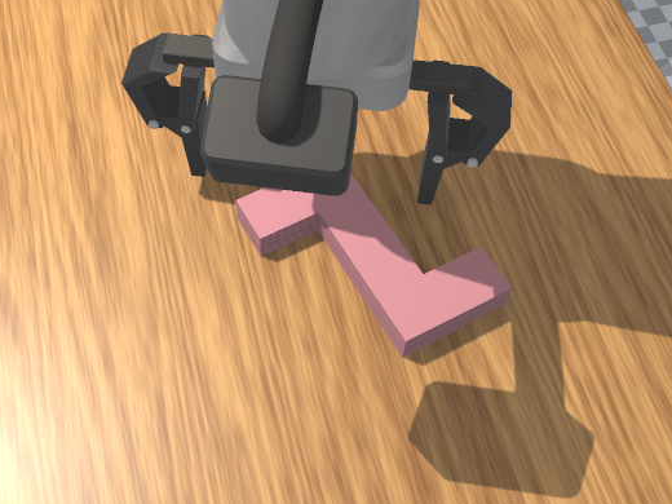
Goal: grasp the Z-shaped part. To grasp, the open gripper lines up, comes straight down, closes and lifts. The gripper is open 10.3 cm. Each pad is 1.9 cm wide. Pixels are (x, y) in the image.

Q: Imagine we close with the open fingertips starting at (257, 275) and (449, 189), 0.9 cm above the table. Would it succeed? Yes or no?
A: Yes
